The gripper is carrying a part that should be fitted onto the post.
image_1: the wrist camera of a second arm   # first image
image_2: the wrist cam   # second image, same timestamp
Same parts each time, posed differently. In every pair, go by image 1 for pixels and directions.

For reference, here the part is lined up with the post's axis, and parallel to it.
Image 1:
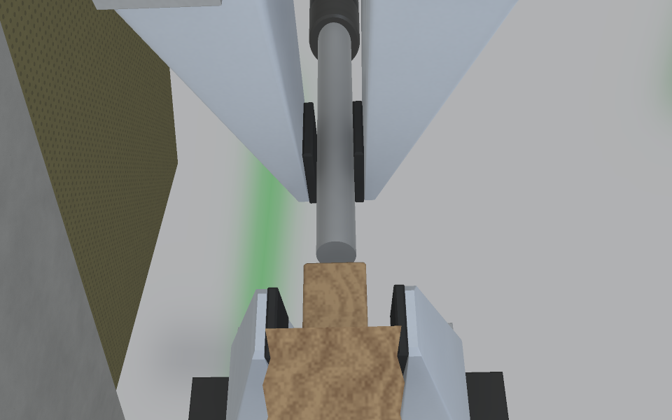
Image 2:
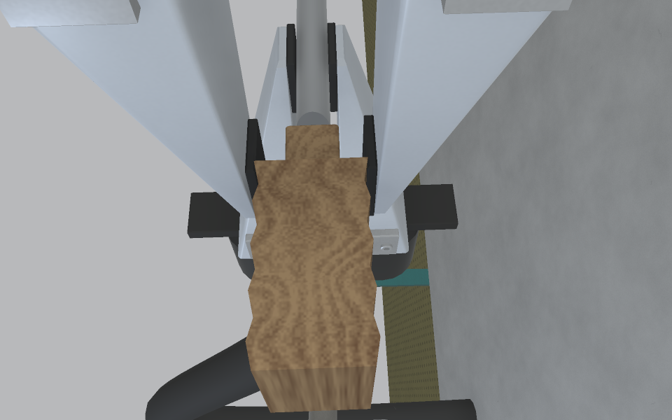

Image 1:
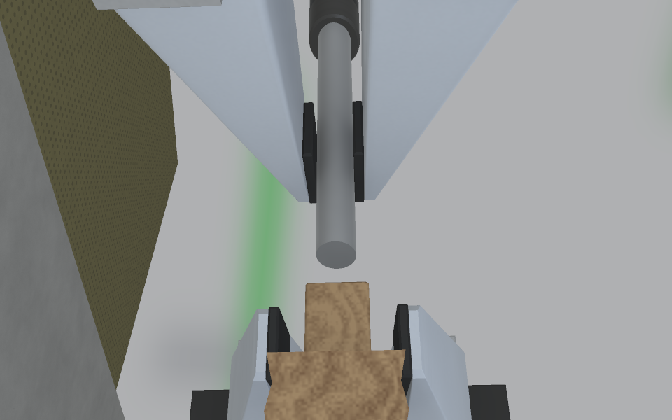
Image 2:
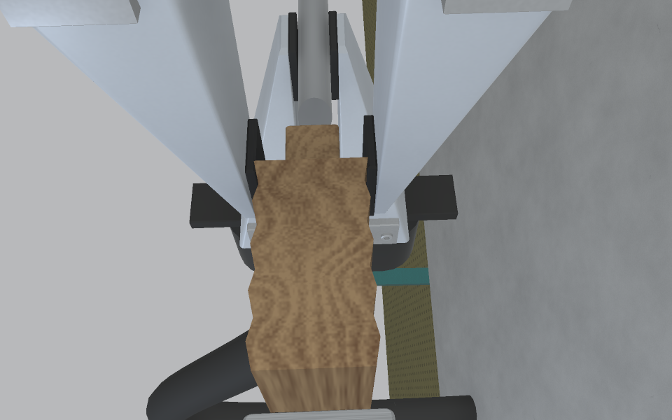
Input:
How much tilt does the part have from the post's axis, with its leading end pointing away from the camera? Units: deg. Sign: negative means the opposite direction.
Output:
0

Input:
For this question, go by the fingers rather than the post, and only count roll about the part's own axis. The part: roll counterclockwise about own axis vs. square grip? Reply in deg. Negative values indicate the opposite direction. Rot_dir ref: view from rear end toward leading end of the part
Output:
0

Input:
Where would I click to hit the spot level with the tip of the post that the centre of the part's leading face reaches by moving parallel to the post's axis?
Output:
(338, 255)

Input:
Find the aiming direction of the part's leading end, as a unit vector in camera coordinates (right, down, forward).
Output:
[-0.01, -0.89, 0.46]

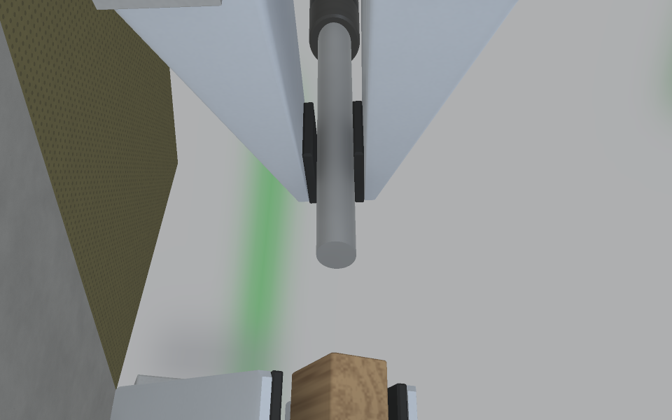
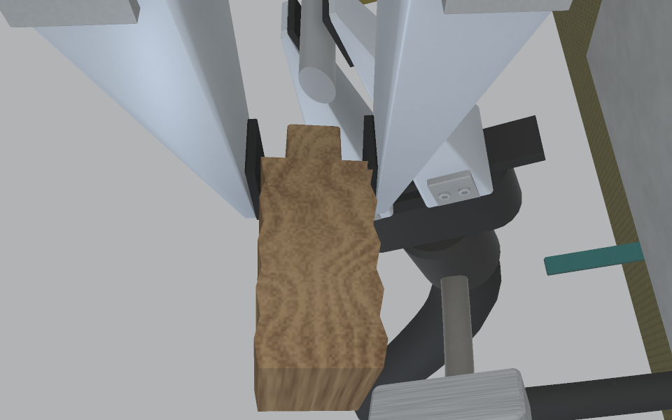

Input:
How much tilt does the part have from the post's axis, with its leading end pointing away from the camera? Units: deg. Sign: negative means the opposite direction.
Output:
1

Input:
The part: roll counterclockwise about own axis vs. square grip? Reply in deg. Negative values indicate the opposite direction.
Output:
-7

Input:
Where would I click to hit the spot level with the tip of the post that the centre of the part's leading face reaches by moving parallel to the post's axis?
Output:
(336, 260)

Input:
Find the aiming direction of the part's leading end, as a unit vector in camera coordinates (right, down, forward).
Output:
[0.01, -0.88, 0.48]

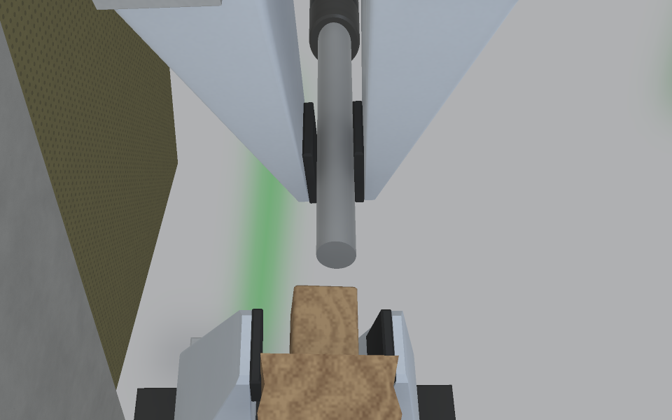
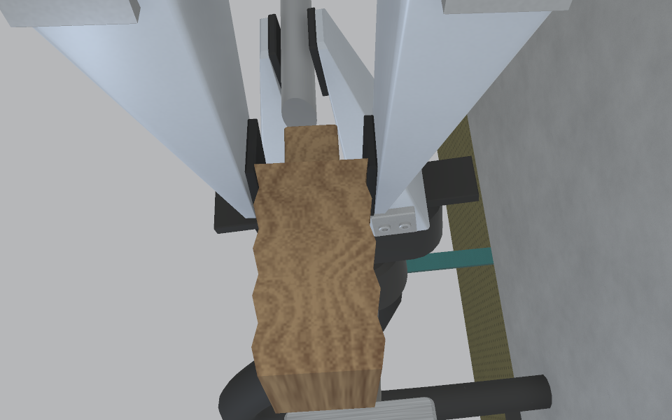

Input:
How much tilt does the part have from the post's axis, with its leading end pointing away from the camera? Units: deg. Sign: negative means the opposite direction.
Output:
1

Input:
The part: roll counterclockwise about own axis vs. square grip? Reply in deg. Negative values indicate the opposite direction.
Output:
0

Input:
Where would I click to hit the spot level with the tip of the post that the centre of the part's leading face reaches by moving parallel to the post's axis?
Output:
(322, 256)

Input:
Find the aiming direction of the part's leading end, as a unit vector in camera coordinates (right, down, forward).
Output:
[-0.01, -0.88, 0.47]

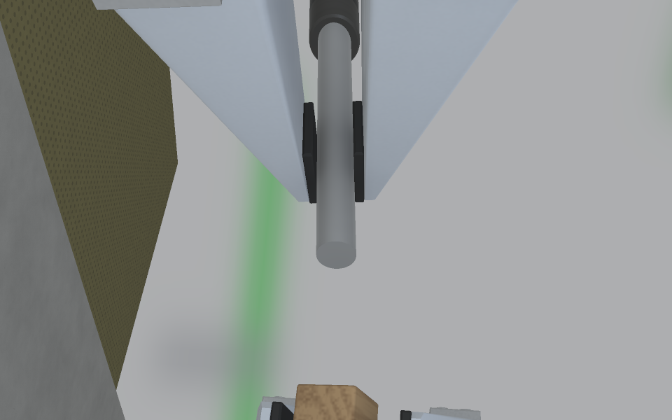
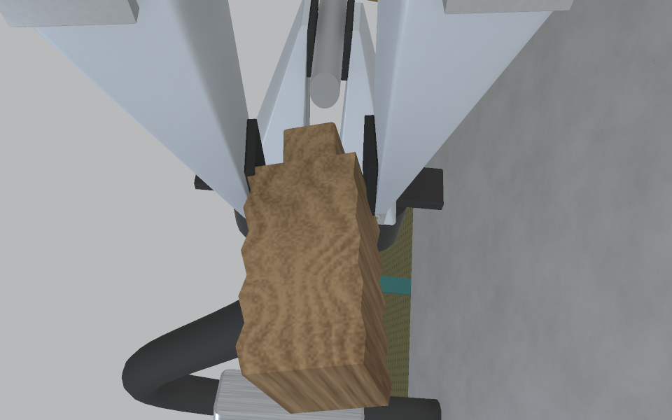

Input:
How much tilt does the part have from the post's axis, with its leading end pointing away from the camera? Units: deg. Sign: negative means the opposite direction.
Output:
0

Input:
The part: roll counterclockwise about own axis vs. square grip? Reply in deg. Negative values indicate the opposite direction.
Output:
11

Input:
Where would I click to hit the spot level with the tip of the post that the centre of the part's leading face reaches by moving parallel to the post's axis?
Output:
(338, 272)

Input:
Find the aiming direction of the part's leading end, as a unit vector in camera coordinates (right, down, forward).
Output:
[0.08, -0.89, 0.46]
